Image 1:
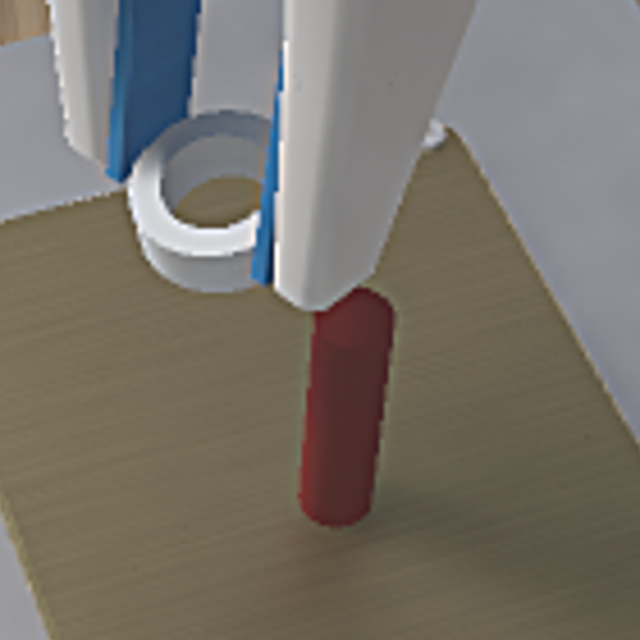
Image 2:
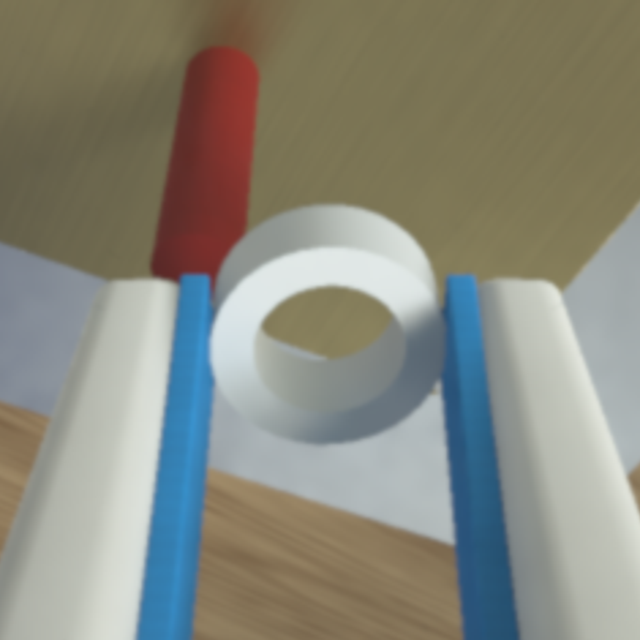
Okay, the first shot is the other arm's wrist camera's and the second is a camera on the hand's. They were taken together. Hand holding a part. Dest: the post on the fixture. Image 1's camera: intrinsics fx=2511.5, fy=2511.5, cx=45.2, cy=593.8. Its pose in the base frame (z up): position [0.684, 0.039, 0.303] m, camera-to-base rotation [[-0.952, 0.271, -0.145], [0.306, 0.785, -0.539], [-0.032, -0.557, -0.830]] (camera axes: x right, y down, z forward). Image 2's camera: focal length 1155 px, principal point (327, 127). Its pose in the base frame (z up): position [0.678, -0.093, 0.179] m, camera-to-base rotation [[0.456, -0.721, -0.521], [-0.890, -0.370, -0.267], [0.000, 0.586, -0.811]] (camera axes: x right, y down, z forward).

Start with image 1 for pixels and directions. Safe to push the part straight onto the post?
No. Swing the part's tail end 9 degrees to the right and 7 degrees further from the camera, pivoting on its leading end. Shift the part 13.9 mm to the right and 1.7 mm nearer to the camera. Then push it straight on.
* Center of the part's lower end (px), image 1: (226, 221)
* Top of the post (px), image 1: (354, 317)
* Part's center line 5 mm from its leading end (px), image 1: (219, 192)
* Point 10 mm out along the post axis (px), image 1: (361, 253)
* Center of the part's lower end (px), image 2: (325, 300)
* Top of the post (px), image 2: (196, 268)
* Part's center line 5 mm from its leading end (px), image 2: (328, 337)
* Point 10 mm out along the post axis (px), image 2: (185, 349)
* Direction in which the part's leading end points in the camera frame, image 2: [-0.05, -0.42, 0.91]
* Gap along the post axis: 11.7 mm
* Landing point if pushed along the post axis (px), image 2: (325, 206)
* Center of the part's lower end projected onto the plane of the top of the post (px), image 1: (223, 297)
